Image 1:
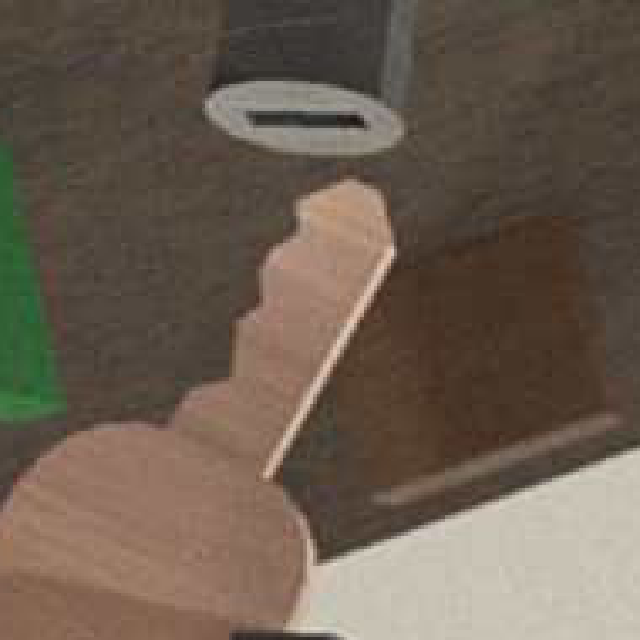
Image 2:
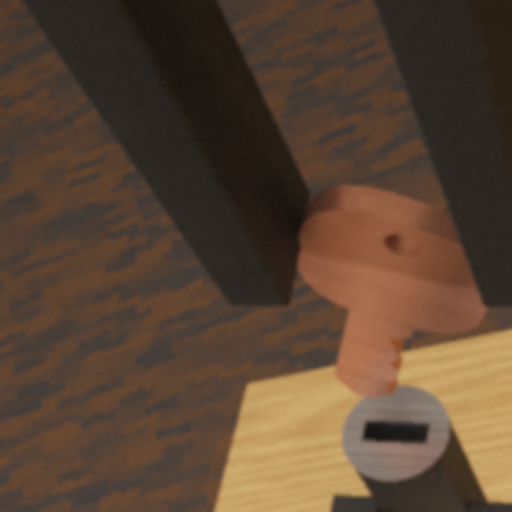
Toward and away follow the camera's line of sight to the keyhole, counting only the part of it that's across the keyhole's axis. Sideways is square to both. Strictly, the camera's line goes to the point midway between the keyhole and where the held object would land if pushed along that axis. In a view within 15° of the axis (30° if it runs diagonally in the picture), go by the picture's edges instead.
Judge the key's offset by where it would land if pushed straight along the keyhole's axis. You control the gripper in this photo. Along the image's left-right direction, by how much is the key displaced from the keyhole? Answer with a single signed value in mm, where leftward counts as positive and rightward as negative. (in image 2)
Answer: +0.8 mm
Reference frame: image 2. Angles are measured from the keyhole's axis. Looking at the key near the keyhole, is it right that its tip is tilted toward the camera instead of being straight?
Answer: No
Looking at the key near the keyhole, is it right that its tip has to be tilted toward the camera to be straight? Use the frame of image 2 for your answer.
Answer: Yes
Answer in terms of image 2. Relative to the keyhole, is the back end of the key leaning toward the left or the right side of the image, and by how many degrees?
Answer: Toward the right side, 17.8 degrees
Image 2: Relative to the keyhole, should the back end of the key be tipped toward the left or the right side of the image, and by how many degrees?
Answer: Toward the left side, 17.8 degrees
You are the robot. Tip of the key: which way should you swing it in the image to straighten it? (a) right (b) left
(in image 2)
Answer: a
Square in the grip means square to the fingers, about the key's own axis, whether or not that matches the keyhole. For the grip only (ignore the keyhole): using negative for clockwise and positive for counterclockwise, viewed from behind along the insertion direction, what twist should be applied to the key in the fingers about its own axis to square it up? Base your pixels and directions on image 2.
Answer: 8.0°
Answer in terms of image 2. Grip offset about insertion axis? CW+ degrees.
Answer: +8.0°
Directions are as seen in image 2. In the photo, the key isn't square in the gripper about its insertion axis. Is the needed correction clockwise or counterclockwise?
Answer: Counterclockwise
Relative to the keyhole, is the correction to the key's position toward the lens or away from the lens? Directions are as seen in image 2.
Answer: Toward the lens
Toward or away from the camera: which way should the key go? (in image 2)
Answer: Toward the camera
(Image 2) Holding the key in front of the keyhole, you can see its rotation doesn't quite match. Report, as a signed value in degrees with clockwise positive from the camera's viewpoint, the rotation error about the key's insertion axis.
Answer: +5.2 degrees
